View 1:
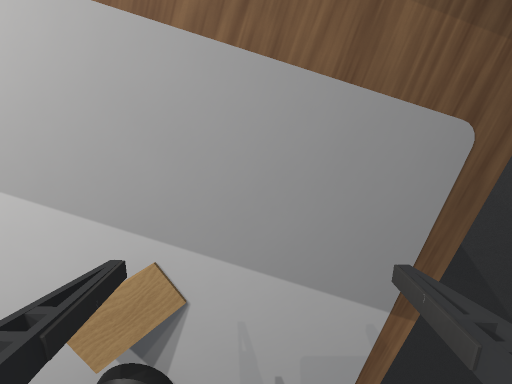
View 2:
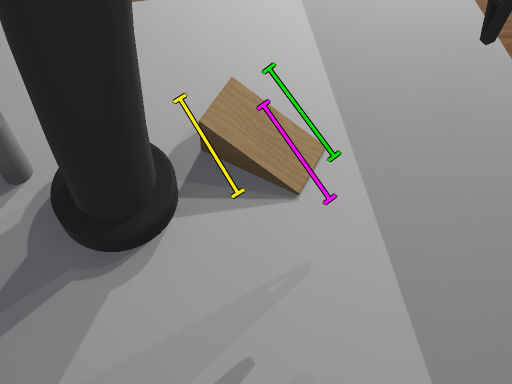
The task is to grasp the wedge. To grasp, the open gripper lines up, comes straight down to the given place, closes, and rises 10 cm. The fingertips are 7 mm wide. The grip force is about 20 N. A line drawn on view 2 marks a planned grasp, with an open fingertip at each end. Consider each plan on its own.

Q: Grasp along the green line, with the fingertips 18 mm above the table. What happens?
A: The fingers miss it, and close on air.

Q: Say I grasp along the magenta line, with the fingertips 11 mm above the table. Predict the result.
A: It slips out of the fingers as they lift.

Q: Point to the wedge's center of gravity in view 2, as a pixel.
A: (250, 133)
